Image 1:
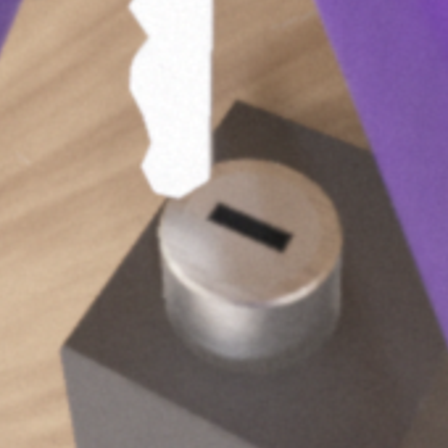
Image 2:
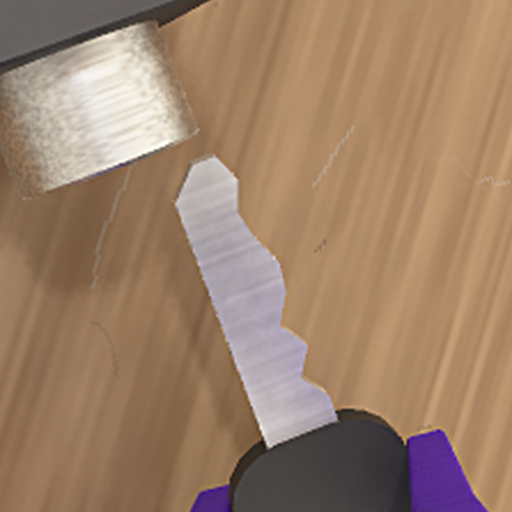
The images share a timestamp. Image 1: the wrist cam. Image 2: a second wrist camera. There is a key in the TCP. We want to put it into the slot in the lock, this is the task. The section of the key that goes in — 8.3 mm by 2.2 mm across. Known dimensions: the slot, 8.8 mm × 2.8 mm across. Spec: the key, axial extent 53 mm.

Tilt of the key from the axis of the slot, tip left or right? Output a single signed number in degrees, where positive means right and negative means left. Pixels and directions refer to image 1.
-3
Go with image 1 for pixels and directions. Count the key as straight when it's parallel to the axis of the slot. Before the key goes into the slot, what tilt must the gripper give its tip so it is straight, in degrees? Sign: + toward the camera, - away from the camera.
-9°
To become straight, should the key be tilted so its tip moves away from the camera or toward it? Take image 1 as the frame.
It should be tilted so its tip moves away from the camera.
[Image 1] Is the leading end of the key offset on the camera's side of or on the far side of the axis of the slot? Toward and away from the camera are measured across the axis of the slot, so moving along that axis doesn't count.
Far side
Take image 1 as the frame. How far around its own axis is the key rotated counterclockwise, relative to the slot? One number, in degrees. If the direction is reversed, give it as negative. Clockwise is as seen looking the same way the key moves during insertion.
+15
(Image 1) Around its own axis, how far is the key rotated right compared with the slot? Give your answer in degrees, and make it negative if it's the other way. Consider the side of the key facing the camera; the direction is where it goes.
+15
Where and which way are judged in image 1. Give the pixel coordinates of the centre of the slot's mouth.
(249, 227)
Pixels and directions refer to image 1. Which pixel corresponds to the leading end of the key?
(169, 186)
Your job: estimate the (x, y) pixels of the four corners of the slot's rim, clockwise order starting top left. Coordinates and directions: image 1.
(217, 201), (295, 234), (282, 254), (205, 220)
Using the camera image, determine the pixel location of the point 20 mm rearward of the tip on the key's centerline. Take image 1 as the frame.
(170, 27)
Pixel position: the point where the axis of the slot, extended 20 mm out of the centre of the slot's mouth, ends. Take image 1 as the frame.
(245, 90)
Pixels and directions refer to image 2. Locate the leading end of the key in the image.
(202, 158)
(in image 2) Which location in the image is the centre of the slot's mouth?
(111, 166)
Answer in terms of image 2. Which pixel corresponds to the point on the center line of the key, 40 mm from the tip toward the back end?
(322, 489)
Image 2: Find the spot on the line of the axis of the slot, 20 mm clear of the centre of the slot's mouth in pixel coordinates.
(187, 351)
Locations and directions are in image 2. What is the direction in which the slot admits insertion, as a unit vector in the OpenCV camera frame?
[-0.35, -0.91, -0.23]
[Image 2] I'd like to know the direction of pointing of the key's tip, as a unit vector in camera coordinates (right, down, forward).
[-0.30, -0.87, -0.38]
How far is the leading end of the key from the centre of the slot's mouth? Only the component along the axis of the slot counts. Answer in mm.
2.6 mm
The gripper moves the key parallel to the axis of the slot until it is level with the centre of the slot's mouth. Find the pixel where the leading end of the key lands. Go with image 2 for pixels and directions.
(193, 134)
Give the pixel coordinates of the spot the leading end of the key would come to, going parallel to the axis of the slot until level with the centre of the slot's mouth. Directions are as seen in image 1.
(170, 202)
